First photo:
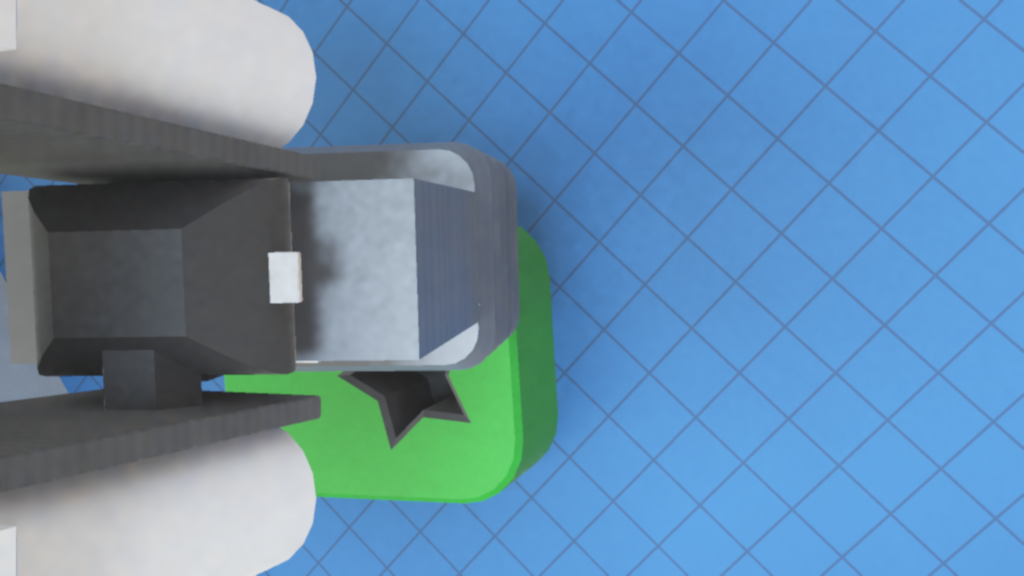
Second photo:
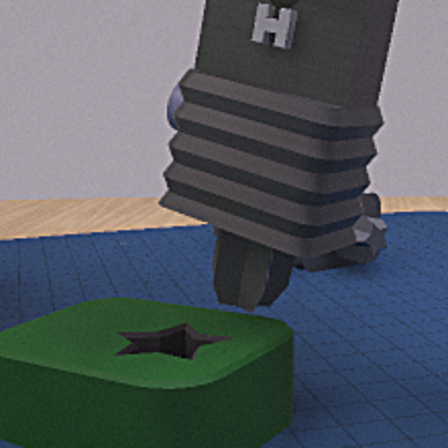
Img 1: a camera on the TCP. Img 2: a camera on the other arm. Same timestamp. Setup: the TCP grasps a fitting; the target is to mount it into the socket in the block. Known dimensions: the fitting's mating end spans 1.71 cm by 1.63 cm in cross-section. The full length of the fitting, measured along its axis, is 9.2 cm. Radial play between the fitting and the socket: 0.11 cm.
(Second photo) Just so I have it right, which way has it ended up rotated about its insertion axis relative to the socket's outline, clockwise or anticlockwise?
Clockwise
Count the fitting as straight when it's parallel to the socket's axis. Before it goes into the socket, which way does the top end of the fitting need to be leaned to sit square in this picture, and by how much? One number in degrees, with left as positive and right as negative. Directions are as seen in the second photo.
12°
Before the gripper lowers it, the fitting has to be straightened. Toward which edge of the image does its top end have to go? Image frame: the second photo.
Left
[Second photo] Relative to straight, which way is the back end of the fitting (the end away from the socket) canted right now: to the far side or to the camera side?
Camera side
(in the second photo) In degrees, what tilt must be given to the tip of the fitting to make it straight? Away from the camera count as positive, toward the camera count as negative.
-6°
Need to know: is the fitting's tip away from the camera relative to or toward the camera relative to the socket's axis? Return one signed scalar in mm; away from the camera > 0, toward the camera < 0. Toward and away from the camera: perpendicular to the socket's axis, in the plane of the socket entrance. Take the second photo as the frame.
15
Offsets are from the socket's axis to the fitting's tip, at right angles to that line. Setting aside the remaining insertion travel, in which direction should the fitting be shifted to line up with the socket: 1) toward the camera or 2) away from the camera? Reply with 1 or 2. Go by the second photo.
1
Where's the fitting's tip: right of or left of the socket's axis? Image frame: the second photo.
right
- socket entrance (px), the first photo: [407, 375]
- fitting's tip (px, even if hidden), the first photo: [414, 250]
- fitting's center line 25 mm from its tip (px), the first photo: [373, 255]
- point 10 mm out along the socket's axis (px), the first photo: [379, 386]
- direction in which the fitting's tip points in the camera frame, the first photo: [0.12, -0.06, 0.99]
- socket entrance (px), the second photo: [169, 340]
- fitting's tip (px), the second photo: [241, 301]
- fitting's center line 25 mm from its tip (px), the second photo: [264, 187]
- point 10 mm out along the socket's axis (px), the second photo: [167, 291]
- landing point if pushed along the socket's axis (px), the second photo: [242, 317]
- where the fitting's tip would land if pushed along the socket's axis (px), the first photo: [423, 249]
